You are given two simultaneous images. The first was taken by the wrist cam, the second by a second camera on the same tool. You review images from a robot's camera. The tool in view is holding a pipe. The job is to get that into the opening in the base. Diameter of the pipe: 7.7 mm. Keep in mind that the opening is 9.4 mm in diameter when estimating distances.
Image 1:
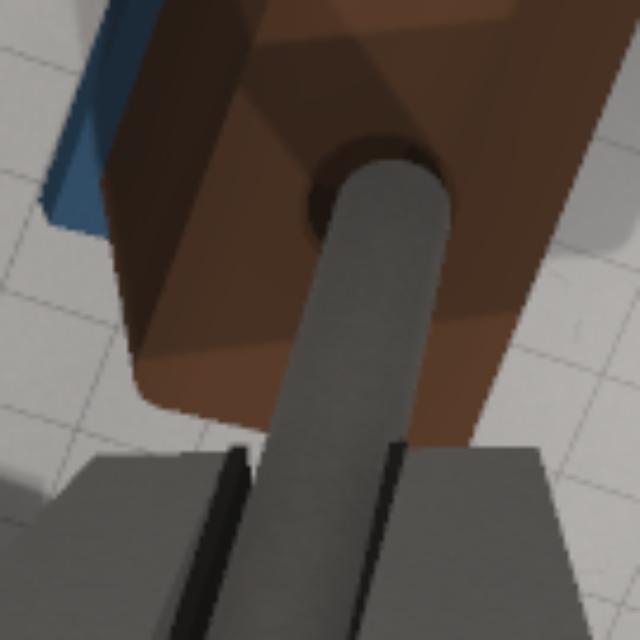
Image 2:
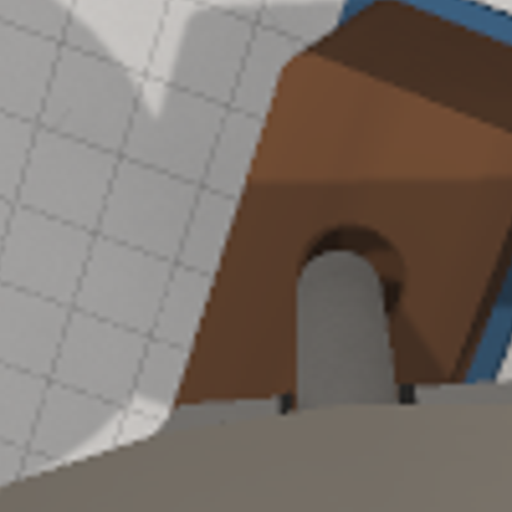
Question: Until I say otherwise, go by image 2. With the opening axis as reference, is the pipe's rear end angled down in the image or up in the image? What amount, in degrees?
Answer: 1° up
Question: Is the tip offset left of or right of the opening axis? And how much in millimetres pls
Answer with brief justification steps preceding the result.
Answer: Tip at [339, 291], opening at [351, 279]
Gap along the axis ≈ 2.5 mm
Pushed straight in, it lands at [345, 284]
Its miss has a component of 6.4 px left
Scale that way ≈ 10.56 px/mm
Offset = 6.4 / 10.56 = 0.6 mm
Answer: 0.6 mm left
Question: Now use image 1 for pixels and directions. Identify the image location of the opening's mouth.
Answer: [379, 206]
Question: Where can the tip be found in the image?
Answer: [393, 212]
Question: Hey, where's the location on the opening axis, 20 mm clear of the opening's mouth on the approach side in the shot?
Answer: [427, 328]
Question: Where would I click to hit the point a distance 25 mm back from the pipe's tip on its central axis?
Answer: [351, 380]
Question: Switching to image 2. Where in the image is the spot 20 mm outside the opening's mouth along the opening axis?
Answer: [298, 344]
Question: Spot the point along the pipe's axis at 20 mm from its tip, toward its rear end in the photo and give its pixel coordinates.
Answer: [344, 357]
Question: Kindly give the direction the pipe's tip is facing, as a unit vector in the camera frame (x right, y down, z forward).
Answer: [-0.03, -0.37, 0.93]
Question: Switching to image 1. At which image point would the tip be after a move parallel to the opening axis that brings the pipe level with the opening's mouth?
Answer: [388, 198]
